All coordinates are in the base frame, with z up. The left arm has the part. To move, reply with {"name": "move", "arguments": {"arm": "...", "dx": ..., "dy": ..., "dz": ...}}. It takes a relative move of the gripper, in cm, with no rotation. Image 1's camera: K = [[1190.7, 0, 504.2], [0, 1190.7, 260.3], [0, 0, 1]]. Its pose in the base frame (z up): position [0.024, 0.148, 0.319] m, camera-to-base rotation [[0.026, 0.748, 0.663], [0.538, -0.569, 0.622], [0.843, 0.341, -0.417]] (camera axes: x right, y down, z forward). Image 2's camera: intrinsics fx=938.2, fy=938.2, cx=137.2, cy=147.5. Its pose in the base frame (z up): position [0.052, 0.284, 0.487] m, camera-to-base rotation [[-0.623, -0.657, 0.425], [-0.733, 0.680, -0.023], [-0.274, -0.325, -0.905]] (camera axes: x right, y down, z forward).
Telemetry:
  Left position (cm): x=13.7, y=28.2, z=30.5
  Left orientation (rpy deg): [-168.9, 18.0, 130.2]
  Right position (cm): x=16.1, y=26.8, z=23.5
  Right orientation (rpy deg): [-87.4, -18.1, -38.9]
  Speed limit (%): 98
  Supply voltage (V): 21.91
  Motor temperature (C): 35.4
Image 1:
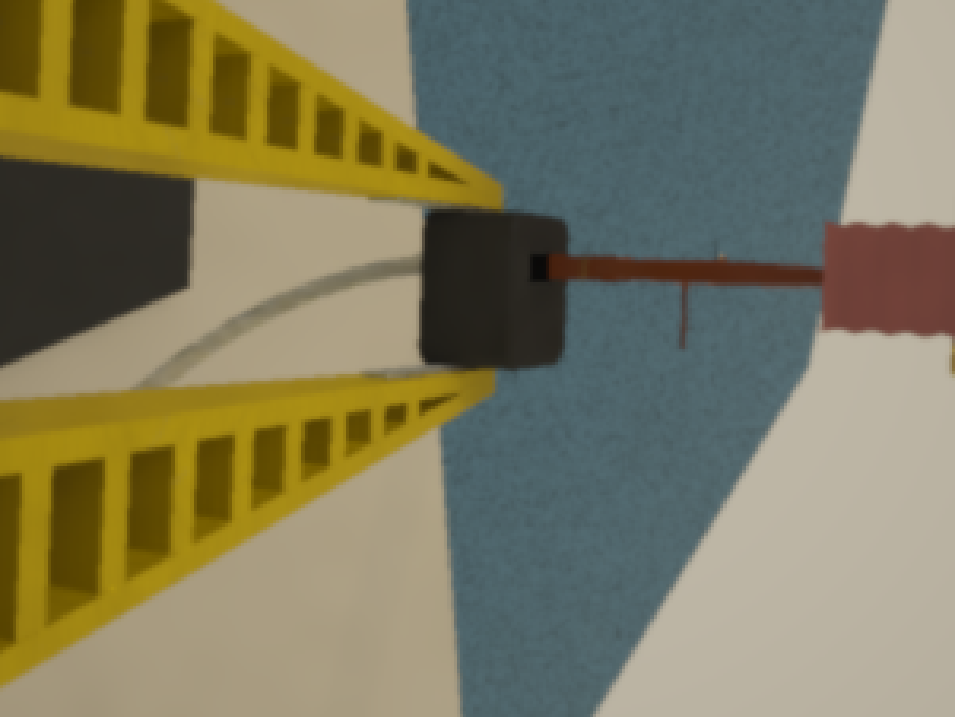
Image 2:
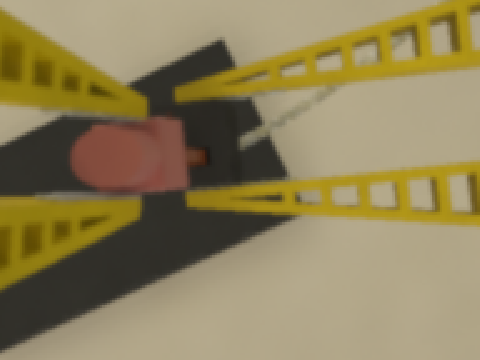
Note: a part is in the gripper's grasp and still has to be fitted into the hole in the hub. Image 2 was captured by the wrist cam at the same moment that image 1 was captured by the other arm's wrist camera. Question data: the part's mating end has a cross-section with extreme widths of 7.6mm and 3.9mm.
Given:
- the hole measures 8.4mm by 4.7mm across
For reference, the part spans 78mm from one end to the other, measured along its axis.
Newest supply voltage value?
21.91 V
